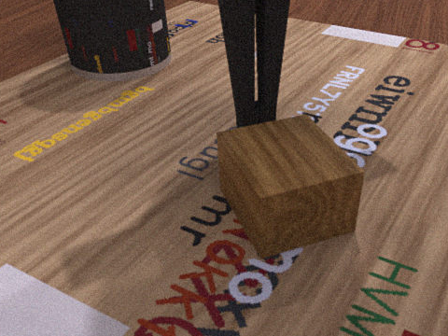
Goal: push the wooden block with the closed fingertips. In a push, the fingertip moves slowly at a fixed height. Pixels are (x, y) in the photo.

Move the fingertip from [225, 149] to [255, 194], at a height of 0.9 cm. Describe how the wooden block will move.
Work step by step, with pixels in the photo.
In the photo, it goes mostly down.
The center of mass is at [285, 181]. Projected to the push's height, it's at [284, 191].
The push's line passes left of the center of mass.
Pushing down, left of the center of mass, turns it counterclockwise.
Answer: It slides, and turns counterclockwise by about 20° (seen from above).
